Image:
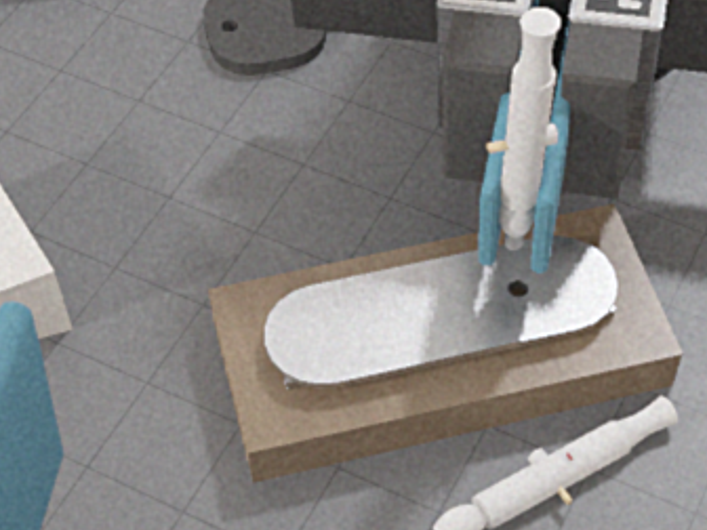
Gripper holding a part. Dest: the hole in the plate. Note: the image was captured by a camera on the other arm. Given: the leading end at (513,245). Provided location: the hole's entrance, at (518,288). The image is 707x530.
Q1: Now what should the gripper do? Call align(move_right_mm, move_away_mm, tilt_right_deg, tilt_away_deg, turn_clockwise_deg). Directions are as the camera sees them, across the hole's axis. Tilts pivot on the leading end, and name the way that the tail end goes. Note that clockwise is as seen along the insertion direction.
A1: align(1.8, -2.7, 0, 1, 0)
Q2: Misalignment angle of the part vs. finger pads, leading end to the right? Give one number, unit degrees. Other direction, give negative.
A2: -2
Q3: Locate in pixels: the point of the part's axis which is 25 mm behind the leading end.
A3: (524,157)
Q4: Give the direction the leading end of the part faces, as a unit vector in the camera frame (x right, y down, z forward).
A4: [0.00, 0.53, 0.85]
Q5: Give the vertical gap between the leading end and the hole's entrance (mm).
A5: 9.5
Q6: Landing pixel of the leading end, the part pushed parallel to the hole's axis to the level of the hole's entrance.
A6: (509,276)
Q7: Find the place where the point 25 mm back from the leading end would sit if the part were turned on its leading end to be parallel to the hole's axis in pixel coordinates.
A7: (523,154)
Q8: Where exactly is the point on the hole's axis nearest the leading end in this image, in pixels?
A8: (521,257)
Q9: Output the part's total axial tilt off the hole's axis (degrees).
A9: 2
